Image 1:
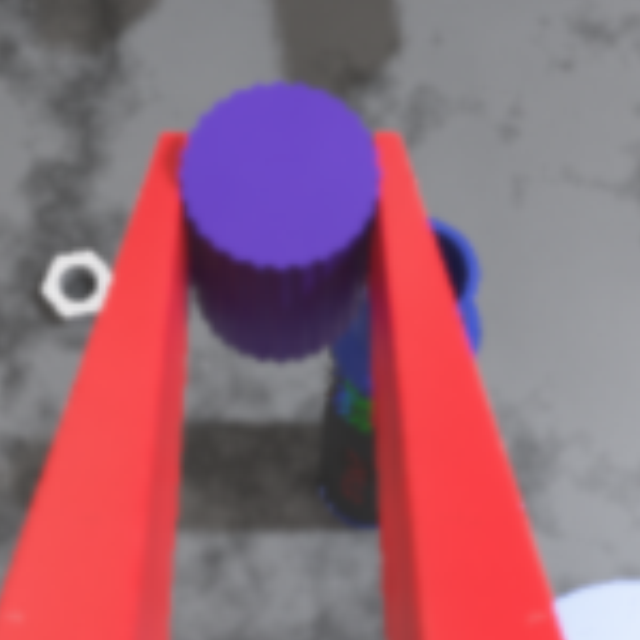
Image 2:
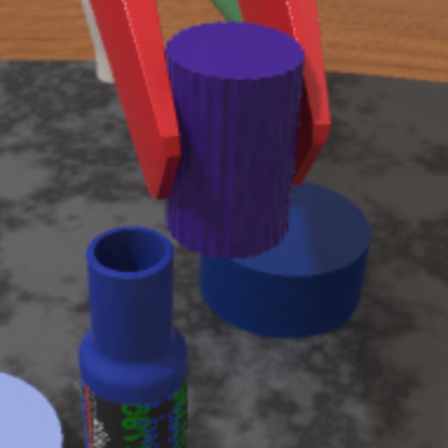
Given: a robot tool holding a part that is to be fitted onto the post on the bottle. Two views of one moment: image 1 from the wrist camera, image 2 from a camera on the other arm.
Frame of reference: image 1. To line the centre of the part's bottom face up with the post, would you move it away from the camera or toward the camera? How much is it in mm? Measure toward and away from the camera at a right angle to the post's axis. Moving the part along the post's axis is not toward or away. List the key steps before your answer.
Image 1: lower end at [279, 281], post at [419, 272]
Image 2: lower end at [227, 221], post at [129, 250]
Let g be the gap along the axis, d the offset away from image 1's camera, and s the offset to the right in image 1
s ≈ -13.8 mm
In image 1 it looks -4.0 mm out along the axis: 0.34 g + 0.93 d + 0.11 s = -4.0
In image 2 it looks 3.6 mm out along the axis: 0.8 g - 0.59 d - 0.02 s = 3.6
Solving: g = 1.7 mm, d = -3.3 mm
=> Away, 3.3 mm
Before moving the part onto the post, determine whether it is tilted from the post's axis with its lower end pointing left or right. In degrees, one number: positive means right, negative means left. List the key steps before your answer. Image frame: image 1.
Lower end at [279, 281]
20 mm back along its center line: [279, 204]
If it were straight, that would be at [279, 207]
The difference has a component of 0.2 px right
At about 11.31 px/mm, that's 0.2 / 11.31 = 0.0 mm
Its top leans asin(0.0 / 20) = 0° that way
=> 0
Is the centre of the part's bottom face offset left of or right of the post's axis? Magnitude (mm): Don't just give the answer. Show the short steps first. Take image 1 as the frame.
Lower end at [279, 281], post at [419, 272]
Gap along the axis ≈ 1.8 mm
Pushed straight on, it lands at [279, 287]
Its miss has a component of 137.6 px left
Scale that way ≈ 9.97 px/mm
Offset = 137.6 / 9.97 = 13.8 mm
=> Left, 13.8 mm
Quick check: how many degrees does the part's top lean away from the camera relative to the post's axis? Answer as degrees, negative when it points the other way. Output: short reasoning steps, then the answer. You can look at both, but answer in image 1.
Lower end at [279, 281]
20 mm back along its center line: [279, 204]
If it were straight, that would be at [279, 207]
The difference has a component of 3.7 px away from the camera
At about 10.56 px/mm, that's 3.7 / 10.56 = 0.4 mm
Its top leans asin(0.4 / 20) = 1° that way, so its lower end points toward the camera
=> 1
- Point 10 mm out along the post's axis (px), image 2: [128, 189]
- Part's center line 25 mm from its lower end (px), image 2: [234, 62]
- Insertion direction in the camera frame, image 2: [0.00, 0.67, 0.74]
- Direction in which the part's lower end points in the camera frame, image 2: [0.00, 0.66, 0.75]
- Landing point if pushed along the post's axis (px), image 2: [226, 232]
